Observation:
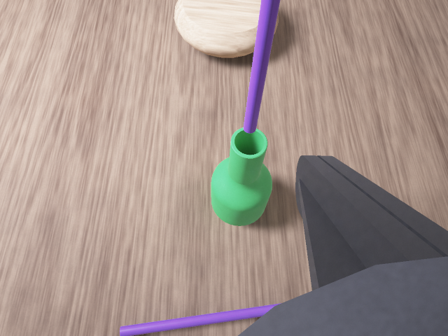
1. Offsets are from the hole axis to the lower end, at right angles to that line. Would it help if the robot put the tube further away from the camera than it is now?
Yes
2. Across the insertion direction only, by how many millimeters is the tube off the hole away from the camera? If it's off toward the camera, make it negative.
-6 mm
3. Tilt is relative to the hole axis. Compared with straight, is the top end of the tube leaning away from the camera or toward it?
Away
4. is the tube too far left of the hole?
yes
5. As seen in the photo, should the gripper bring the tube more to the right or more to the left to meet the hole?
It should bring it more to the right.
